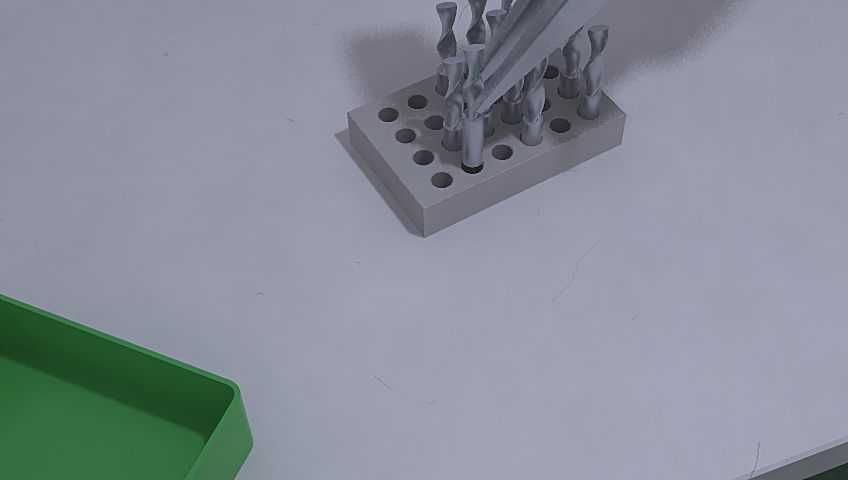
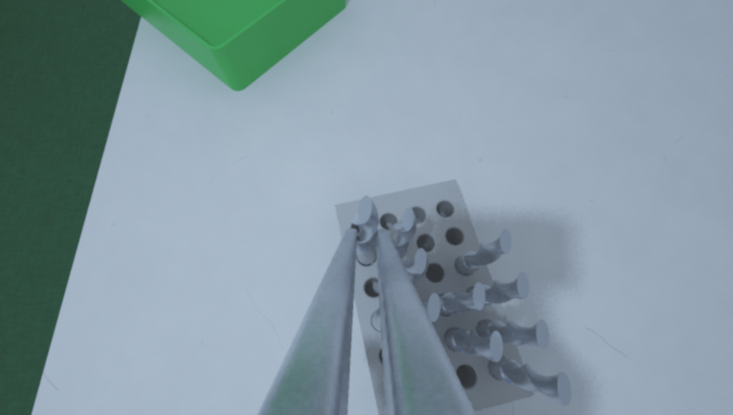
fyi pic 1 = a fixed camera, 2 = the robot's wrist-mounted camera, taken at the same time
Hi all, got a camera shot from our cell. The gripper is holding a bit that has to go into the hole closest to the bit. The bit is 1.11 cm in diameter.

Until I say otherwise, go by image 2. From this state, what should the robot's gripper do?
It's lined up and straight, so push it straight in.
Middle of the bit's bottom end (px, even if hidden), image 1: (472, 160)
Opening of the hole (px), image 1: (472, 165)
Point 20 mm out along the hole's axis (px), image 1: (472, 138)
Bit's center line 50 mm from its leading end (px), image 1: (473, 92)
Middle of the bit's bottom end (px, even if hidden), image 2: (366, 255)
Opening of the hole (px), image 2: (366, 256)
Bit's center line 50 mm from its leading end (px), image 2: (365, 232)
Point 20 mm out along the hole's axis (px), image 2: (366, 249)
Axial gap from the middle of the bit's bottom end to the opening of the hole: 3.2 mm
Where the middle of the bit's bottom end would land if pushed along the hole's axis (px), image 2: (366, 256)
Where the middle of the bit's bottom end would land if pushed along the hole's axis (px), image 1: (472, 165)
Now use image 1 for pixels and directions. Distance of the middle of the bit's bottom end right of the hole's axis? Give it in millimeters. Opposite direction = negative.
0.1
